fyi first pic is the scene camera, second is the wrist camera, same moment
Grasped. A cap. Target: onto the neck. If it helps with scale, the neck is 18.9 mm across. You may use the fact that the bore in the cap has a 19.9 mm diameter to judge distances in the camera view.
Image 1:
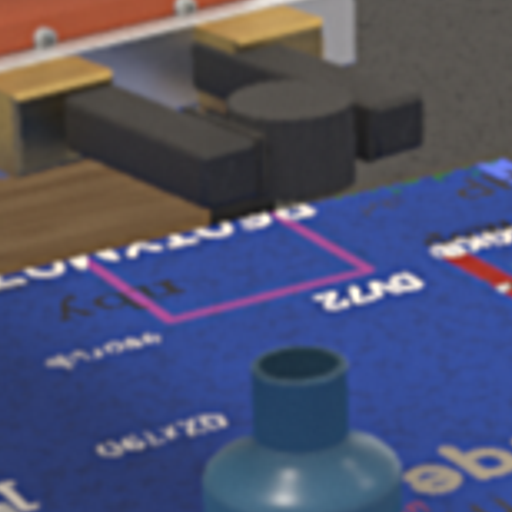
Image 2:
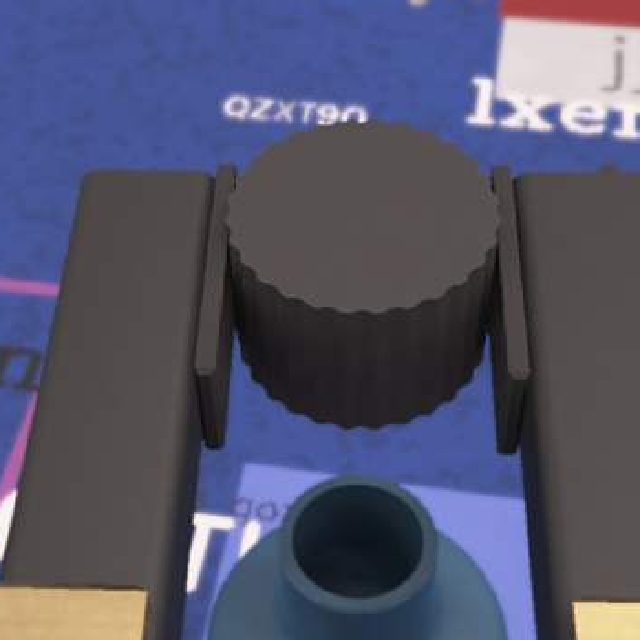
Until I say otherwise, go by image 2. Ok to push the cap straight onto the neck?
Yes. It's lined up and straight, so guide it straight on.
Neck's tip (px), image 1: (298, 363)
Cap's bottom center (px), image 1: (292, 180)
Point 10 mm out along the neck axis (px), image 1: (297, 315)
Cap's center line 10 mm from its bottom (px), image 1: (291, 130)
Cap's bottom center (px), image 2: (361, 328)
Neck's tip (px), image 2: (357, 539)
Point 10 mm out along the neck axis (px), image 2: (357, 492)
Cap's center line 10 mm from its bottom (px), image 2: (361, 257)
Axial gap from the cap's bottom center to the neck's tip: 38 mm
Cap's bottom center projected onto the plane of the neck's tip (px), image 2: (359, 537)
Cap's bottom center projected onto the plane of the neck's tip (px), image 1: (299, 364)
